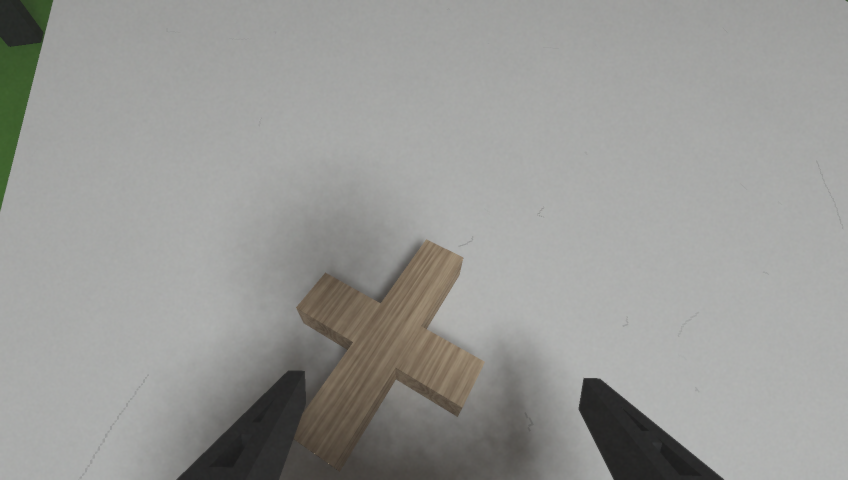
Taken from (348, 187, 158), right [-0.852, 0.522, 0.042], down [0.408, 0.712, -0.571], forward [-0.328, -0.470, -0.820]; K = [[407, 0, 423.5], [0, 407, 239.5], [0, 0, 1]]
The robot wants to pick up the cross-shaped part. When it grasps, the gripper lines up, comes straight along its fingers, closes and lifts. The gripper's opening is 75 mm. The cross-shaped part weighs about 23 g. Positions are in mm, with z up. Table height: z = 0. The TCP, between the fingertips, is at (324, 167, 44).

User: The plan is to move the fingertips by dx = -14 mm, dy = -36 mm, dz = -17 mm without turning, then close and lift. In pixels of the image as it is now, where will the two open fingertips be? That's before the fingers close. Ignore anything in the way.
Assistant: (313, 290) and (522, 296)

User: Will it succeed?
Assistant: No

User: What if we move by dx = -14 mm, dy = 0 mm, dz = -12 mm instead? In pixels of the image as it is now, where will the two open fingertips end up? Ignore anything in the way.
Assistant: (357, 374) and (599, 380)
